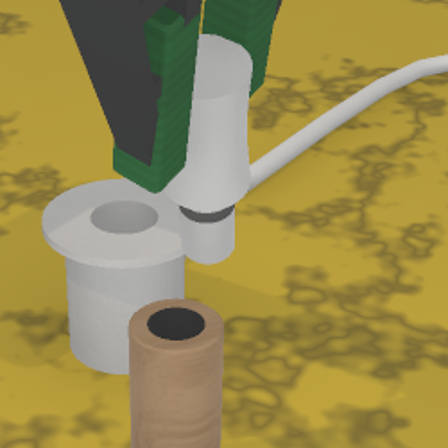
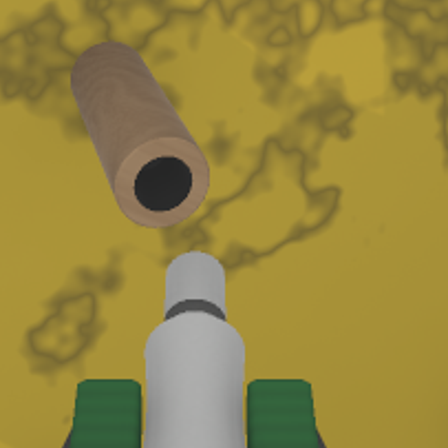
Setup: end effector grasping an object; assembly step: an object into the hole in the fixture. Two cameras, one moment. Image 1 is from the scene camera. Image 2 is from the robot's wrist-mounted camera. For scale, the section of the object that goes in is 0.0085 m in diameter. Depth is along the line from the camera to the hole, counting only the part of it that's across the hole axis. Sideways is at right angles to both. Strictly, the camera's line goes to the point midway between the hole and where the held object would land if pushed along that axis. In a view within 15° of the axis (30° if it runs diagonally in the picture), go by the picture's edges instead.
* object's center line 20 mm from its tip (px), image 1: (205, 152)
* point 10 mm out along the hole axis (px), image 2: (179, 214)
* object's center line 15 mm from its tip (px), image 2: (194, 353)
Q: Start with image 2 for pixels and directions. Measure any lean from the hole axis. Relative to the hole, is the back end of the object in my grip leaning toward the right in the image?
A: No
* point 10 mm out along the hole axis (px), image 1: (176, 272)
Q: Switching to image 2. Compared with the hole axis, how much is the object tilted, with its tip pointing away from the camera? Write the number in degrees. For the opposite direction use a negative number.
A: -2
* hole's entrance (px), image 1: (176, 323)
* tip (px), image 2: (195, 274)
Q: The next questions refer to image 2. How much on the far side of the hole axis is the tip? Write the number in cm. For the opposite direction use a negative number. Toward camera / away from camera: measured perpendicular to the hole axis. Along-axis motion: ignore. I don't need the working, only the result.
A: 0.55
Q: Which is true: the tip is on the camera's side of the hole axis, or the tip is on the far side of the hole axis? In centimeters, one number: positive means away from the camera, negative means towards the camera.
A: 0.55
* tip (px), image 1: (208, 244)
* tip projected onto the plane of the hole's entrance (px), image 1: (206, 333)
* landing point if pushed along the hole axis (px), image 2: (166, 216)
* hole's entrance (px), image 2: (163, 184)
